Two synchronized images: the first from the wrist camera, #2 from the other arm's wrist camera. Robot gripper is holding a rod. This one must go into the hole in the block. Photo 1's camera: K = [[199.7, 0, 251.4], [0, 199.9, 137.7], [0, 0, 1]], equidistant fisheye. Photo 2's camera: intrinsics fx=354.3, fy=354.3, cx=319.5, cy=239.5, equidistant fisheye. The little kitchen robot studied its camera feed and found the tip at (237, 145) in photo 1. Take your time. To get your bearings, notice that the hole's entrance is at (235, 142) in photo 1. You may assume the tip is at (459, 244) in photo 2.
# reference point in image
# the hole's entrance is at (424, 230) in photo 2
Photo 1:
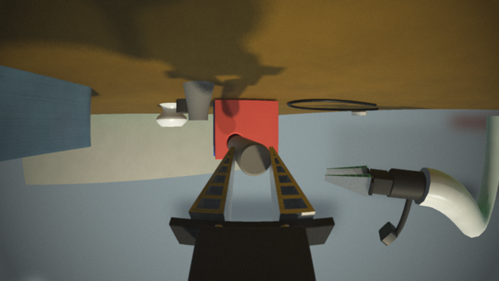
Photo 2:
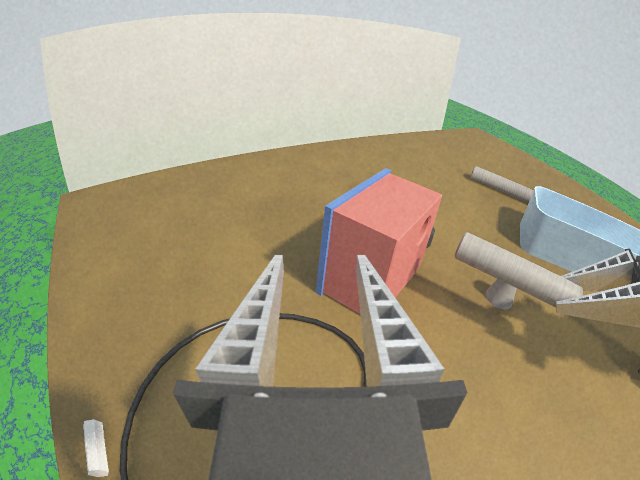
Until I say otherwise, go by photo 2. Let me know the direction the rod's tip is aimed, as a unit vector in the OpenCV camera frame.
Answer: [-0.81, -0.40, 0.43]
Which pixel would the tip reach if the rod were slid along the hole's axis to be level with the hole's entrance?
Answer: (425, 228)
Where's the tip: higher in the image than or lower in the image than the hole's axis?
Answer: higher
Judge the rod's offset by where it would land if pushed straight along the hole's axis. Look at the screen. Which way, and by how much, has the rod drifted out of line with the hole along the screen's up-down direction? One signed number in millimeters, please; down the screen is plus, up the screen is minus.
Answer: -2 mm
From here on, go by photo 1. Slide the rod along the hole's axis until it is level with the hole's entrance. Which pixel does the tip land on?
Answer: (234, 143)
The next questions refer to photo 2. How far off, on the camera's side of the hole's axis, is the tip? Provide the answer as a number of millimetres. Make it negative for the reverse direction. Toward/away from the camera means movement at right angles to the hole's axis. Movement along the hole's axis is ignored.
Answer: -1
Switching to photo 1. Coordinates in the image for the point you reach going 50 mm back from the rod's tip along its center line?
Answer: (242, 149)
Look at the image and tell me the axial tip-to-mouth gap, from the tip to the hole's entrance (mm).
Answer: 36 mm
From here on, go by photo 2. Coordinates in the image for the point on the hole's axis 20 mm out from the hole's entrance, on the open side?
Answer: (443, 239)
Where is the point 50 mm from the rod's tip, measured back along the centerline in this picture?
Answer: (508, 267)
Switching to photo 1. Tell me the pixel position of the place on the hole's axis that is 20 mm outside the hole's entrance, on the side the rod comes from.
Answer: (237, 143)
